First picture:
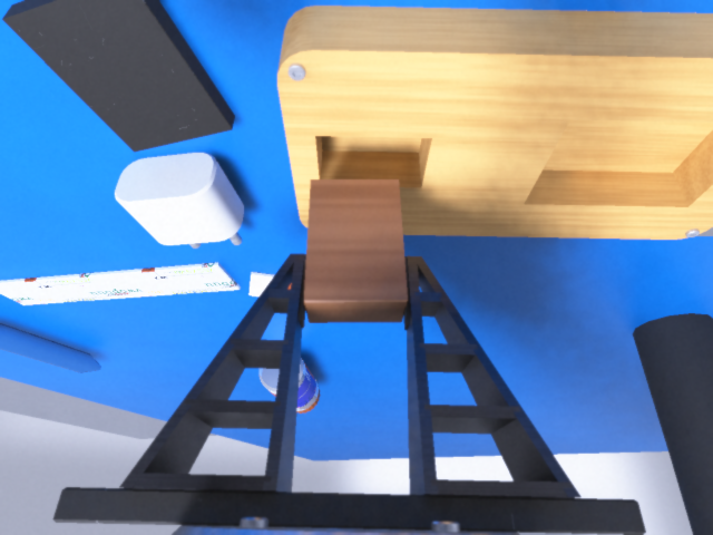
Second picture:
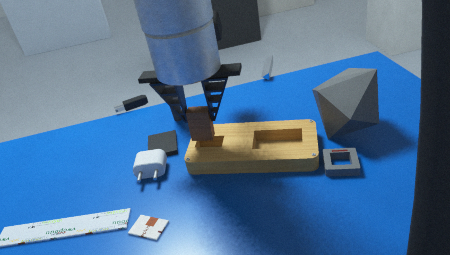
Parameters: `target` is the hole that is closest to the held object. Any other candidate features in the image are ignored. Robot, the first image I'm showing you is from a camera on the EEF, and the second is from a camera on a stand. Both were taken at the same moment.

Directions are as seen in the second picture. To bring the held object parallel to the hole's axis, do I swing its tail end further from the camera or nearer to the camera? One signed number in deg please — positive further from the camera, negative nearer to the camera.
0

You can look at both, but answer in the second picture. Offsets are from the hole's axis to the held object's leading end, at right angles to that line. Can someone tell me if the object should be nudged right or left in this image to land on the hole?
It should be nudged right.

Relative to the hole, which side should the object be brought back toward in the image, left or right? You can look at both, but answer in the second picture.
Right

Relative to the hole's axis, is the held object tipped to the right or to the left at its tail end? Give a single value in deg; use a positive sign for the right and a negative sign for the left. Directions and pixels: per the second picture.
1

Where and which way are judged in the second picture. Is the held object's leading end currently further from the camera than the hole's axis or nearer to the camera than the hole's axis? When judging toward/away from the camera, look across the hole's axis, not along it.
nearer

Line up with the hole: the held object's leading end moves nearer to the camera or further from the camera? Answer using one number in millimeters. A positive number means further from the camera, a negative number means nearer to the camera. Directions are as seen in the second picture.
2.0

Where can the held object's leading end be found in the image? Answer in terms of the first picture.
(354, 193)

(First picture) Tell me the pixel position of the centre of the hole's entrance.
(372, 163)

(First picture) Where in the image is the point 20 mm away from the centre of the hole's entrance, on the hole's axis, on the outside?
(372, 216)

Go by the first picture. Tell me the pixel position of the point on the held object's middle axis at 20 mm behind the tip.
(355, 249)

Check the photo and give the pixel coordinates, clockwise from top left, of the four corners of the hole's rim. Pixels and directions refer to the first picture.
(315, 135), (432, 138), (421, 187), (319, 185)

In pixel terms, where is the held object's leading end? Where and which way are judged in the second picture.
(203, 137)

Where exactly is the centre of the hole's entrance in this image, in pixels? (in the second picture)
(209, 141)

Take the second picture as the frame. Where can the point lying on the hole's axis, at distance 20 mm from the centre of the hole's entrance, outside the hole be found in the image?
(206, 127)

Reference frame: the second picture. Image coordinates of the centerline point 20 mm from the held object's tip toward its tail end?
(200, 123)

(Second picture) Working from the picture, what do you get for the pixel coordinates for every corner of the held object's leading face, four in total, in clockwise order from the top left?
(194, 134), (214, 134), (212, 140), (192, 141)

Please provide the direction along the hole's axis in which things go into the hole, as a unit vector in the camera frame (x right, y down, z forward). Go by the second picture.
[0.15, 0.82, 0.55]

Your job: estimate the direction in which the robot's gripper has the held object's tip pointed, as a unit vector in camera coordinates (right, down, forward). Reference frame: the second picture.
[0.13, 0.82, 0.55]

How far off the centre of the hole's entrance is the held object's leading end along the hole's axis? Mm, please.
9.0 mm

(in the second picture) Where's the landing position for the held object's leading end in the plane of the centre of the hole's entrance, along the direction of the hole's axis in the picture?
(204, 143)

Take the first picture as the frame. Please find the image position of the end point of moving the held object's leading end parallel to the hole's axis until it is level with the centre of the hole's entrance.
(355, 171)

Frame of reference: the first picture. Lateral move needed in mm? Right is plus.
5.4 mm

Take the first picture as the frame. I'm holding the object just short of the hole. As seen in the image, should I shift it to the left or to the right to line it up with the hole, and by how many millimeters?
To the right, 5.4 mm
